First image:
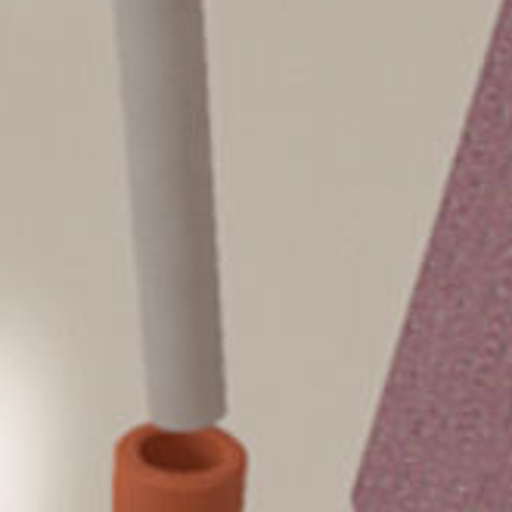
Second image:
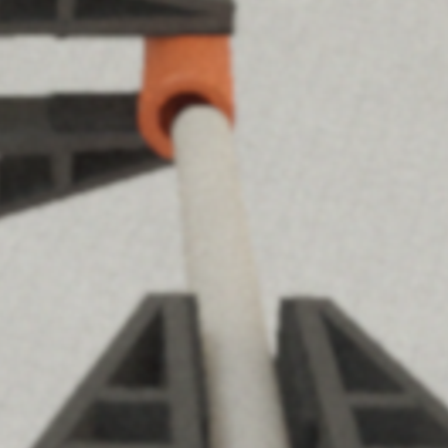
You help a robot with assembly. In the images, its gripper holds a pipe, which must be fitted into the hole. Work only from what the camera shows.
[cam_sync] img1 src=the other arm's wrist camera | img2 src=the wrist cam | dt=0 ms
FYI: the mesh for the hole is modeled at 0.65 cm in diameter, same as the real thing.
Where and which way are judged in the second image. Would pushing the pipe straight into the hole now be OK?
Not yet. Tilt the pipe's rear end 2.1 degrees left and 6.6 degrees to the far side, pivoting on its tip. Shift the pipe 1 mm left and 1 mm to the near side. Then push it straight in.
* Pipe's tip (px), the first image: (187,411)
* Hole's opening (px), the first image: (181,449)
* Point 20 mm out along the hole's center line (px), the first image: (196,196)
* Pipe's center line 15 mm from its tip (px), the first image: (174,223)
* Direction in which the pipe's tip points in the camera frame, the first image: [0.07, 0.86, 0.50]
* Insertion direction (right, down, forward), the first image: [-0.05, 0.85, 0.52]
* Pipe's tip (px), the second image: (201,134)
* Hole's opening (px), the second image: (187,119)
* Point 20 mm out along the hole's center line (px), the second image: (188,208)
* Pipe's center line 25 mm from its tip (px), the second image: (214,222)
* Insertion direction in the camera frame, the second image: [-0.03, -0.50, 0.87]
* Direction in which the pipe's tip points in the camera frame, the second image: [-0.07, -0.39, 0.92]
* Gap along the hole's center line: 2 mm
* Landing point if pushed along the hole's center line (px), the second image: (201,124)
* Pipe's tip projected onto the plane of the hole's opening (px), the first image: (186,439)
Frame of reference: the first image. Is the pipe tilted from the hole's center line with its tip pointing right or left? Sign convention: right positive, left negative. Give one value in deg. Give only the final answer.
6.9
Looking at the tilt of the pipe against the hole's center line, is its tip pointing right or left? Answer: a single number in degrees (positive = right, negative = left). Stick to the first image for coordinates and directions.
6.9
